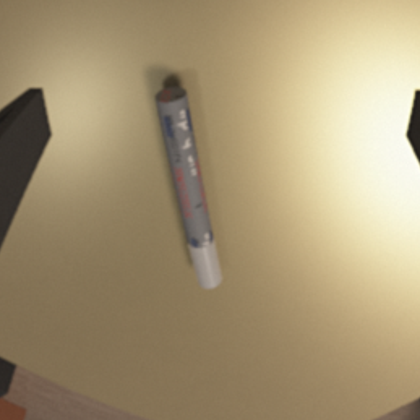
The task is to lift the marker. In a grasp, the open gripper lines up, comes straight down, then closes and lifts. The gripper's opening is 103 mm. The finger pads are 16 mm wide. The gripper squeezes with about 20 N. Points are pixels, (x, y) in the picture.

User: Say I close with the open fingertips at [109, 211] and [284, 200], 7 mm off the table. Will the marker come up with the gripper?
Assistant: Yes
